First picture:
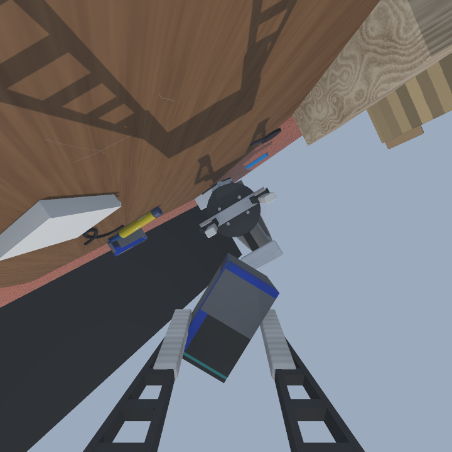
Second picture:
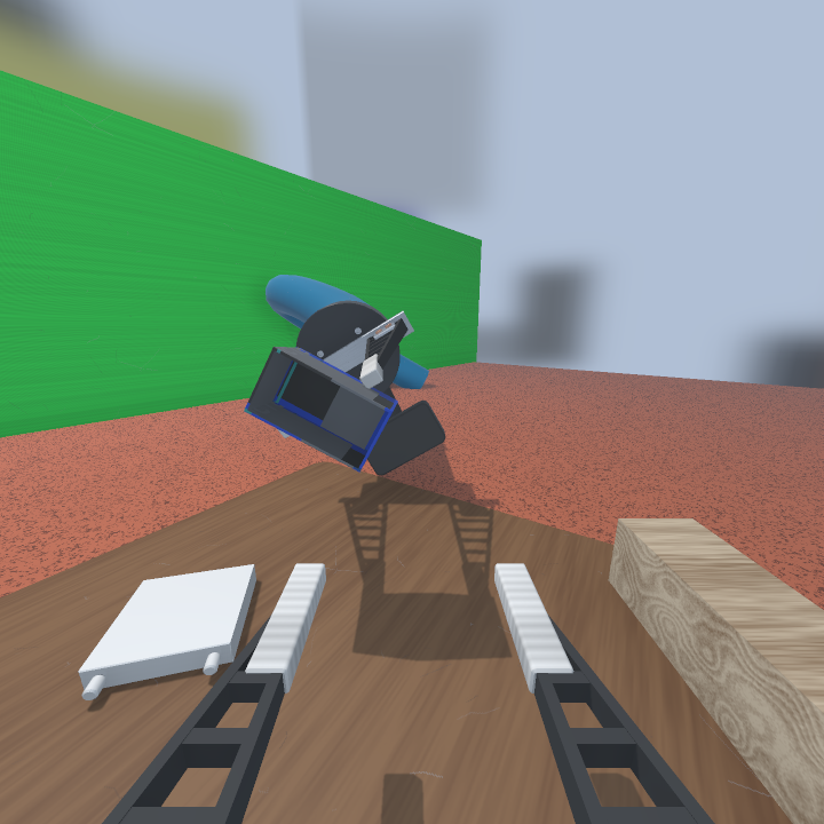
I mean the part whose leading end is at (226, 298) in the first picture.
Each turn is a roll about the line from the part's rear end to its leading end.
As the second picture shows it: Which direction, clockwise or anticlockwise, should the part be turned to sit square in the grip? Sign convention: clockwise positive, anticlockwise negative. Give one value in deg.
31
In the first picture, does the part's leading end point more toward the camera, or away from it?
away
